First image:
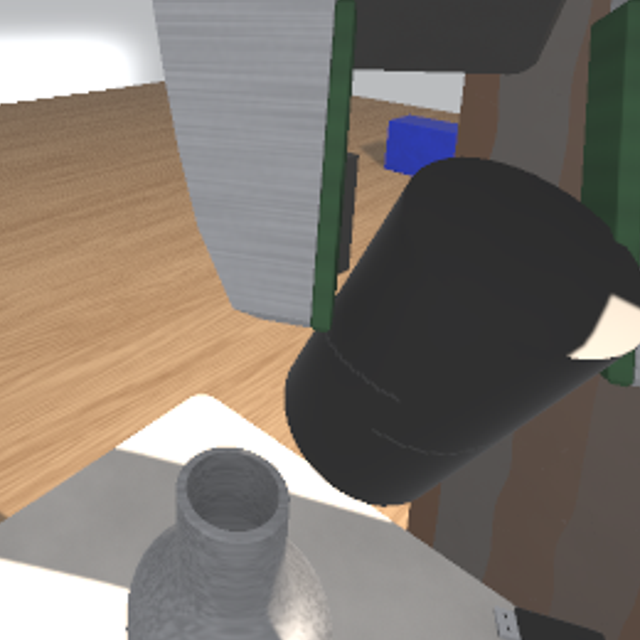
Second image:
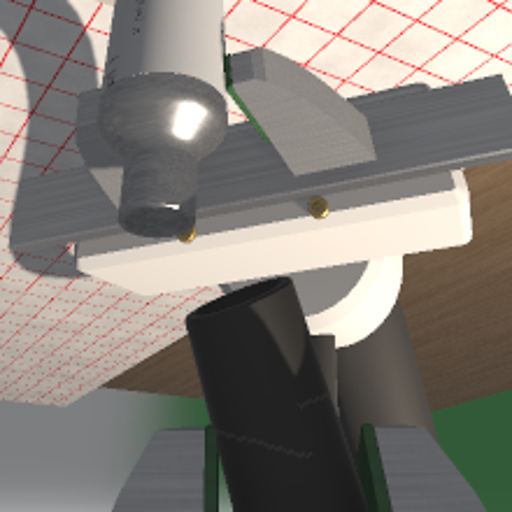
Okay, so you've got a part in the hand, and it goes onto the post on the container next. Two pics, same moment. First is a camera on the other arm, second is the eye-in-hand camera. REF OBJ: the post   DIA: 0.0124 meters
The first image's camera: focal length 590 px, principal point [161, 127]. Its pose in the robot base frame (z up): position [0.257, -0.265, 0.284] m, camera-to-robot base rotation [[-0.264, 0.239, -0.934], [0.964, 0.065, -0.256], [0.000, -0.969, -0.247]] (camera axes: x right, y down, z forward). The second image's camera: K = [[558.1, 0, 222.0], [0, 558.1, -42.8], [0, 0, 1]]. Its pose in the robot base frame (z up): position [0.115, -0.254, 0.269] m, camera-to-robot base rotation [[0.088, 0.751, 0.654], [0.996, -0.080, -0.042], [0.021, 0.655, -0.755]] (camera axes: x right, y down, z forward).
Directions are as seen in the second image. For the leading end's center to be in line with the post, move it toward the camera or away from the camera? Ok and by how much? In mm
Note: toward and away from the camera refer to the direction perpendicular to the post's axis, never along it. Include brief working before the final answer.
The second image: leading end at [238, 296], post at [157, 222]
The first image: leading end at [361, 415], post at [232, 488]
Let g be the gap along the axis, d the offset away from the second image's camera, and s the offset to the right in the second image
s ≈ 12.3 mm
In the second image it looks 9.3 mm out along the axis: 0.92 g + 0.38 d - 0.03 s = 9.3
In the first image it looks 7.7 mm out along the axis: 0.69 g - 0.71 d - 0.17 s = 7.7
Solving: g = 11.6 mm, d = -2.6 mm
Final answer: Away, 2.6 mm
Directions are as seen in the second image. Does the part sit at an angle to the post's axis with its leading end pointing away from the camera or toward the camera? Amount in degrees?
Toward, 23 degrees
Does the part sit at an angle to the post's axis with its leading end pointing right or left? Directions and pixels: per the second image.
Left
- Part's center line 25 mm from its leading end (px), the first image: [487, 279]
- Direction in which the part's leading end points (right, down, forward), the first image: [-0.14, 0.72, 0.68]
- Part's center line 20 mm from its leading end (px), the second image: [289, 469]
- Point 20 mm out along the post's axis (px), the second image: [148, 376]
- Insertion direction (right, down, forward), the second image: [-0.03, -0.67, 0.74]
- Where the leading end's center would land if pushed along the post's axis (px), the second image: [234, 214]
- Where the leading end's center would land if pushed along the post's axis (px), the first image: [351, 506]
